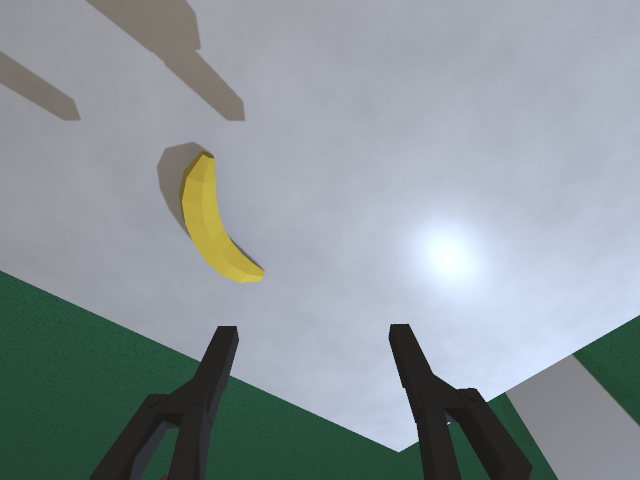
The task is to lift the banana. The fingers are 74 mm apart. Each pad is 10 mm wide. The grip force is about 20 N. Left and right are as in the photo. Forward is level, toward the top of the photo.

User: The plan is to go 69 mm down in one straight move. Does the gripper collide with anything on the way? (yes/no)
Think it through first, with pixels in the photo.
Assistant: Path of the gripper's tip: (314, 332) to (313, 256)
Height above the table: 105 mm to 36 mm
Nothing is in the way.
Answer: no
